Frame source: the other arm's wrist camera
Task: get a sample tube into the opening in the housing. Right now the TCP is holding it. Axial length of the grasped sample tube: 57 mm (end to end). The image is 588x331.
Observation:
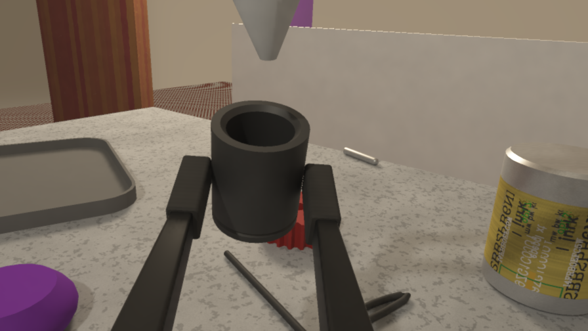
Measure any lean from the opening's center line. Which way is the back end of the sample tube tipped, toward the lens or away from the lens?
Away from the lens
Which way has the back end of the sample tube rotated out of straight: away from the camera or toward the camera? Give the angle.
Away from the camera, 8°
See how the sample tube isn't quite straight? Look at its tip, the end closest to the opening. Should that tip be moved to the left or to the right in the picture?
Left
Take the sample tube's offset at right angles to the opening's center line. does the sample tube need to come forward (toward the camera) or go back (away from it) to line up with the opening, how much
back, 1.8 mm
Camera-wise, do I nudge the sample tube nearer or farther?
farther
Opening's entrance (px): [261, 123]
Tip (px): [268, 58]
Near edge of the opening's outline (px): [259, 143]
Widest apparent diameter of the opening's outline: 70 px
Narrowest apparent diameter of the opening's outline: 36 px
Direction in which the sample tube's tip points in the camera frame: [0.00, 0.88, 0.48]
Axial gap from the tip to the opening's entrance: 18.2 mm
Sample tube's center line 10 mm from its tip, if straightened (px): [271, 13]
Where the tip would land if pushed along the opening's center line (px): [263, 127]
